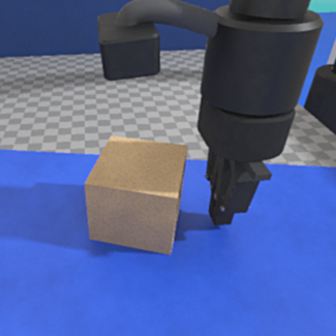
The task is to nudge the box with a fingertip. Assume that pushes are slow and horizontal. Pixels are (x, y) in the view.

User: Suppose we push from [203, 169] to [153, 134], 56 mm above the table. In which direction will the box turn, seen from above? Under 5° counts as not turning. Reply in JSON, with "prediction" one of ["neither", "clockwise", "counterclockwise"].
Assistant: {"prediction": "counterclockwise"}
